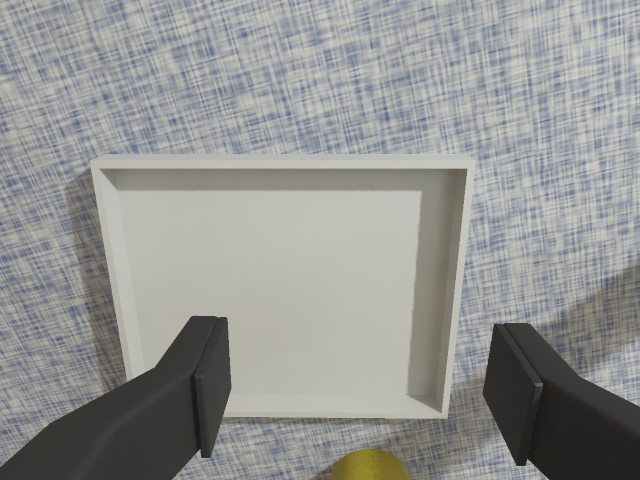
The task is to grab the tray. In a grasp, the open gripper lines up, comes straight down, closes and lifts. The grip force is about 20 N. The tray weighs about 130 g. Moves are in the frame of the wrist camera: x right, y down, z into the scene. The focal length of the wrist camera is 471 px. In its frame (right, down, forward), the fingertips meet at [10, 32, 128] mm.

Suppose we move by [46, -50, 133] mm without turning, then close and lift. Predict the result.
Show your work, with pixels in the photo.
Open fingertips: [358, 205] and [484, 208]
Their height above the table: 7 mm
Way in: clear.
The fingers overlap it by 14 mm from their tips.
Width at the pads: 5 mm
Once gripped, the pads press on it head-on.
Weight: about 130 g
Center of mass: [288, 290], 110 mm horizontally from the middle of where it's gripped
The pads can hold that.
Answer: It's held firmly, and lifts cleanly.

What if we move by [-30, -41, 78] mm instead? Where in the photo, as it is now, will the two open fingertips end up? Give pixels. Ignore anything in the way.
[195, 216] and [355, 220]

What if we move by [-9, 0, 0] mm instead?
[196, 353] and [454, 359]
